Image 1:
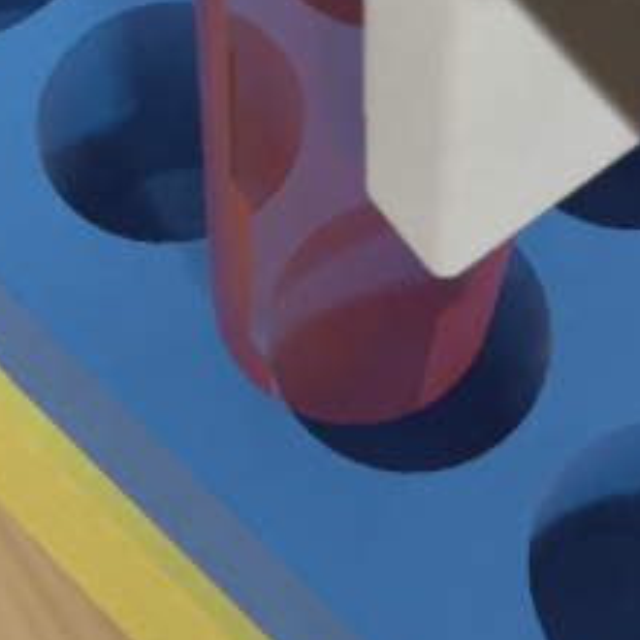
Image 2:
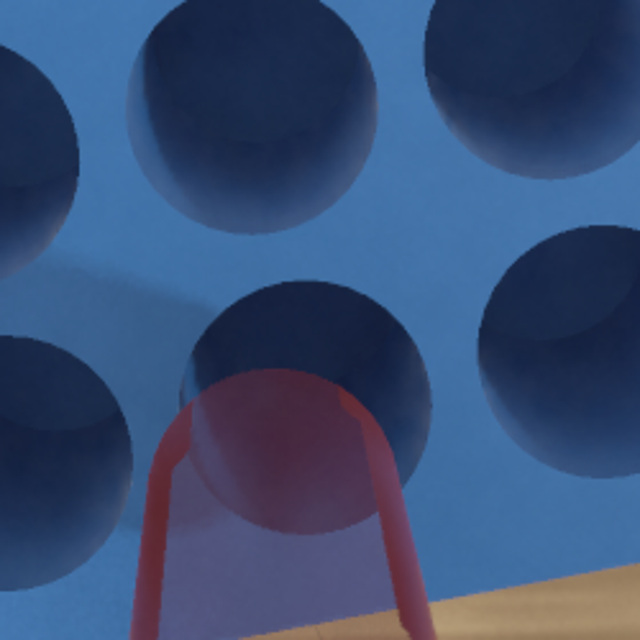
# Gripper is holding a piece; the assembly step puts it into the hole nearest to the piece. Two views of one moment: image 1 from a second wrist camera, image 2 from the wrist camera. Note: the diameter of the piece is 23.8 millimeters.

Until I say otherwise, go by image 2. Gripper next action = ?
Shift the piece 3.3 mm right and 4.1 mm towards the camera. Then guide it straight in.
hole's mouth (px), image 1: [409, 329]
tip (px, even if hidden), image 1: [351, 288]
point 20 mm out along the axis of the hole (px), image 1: [418, 241]
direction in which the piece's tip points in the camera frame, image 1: [-0.06, 0.53, 0.84]
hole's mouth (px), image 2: [305, 407]
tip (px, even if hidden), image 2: [273, 491]
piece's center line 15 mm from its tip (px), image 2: [277, 567]
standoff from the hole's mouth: 9.5 mm
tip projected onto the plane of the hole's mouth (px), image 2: [273, 448]
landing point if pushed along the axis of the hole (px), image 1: [350, 328]
